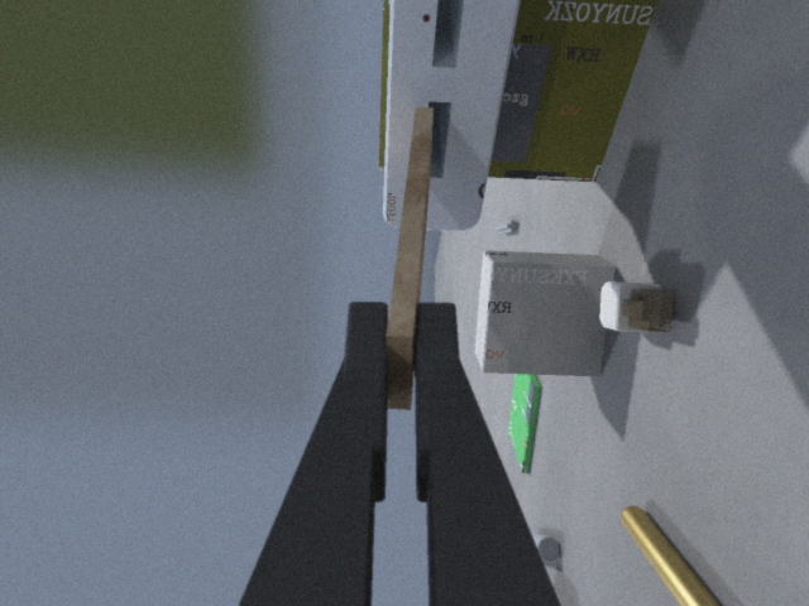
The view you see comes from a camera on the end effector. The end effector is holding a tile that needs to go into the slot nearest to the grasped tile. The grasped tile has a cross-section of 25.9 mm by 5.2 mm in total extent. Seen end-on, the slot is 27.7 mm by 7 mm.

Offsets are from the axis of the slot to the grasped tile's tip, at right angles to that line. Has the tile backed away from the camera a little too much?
No

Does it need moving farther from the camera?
Yes.

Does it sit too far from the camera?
No.

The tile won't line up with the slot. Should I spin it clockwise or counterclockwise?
Spin it 3° clockwise.

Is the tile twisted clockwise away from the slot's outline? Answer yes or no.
No

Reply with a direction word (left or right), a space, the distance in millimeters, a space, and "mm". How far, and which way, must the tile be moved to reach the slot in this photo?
right 4.1 mm

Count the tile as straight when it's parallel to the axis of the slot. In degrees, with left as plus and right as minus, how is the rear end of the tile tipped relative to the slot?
+4°
